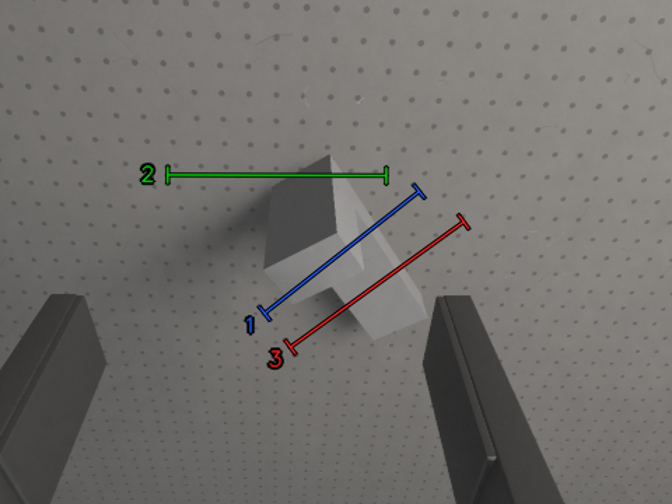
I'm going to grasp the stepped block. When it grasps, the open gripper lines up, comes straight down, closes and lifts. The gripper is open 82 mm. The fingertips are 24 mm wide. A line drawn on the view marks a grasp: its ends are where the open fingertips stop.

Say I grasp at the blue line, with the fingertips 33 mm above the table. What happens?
It's held firmly, and lifts cleanly.
